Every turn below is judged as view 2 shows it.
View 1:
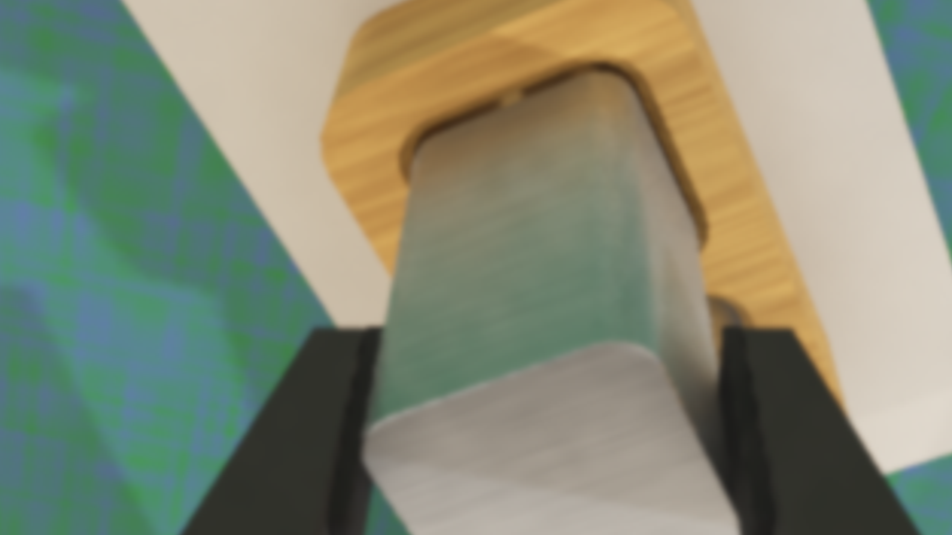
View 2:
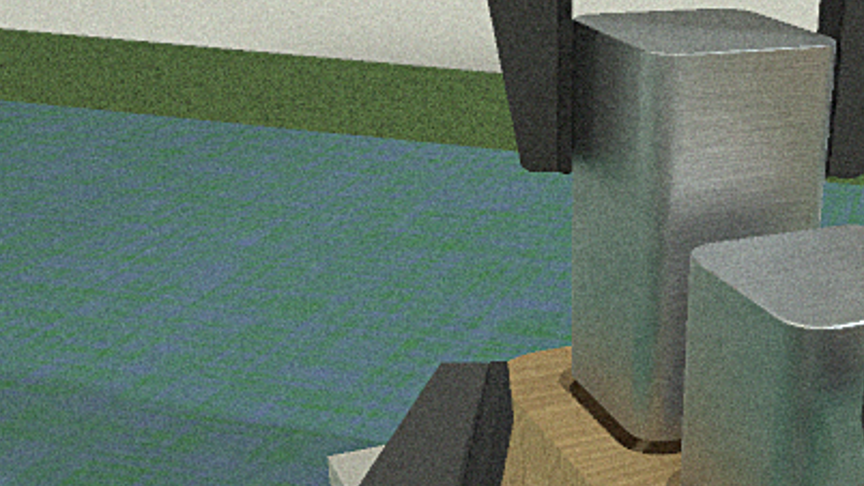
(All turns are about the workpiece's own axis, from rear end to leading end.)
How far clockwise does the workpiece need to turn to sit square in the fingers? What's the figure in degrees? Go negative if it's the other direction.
+23.8

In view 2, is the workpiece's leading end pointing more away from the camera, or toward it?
Away

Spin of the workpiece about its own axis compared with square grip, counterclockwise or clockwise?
Counterclockwise
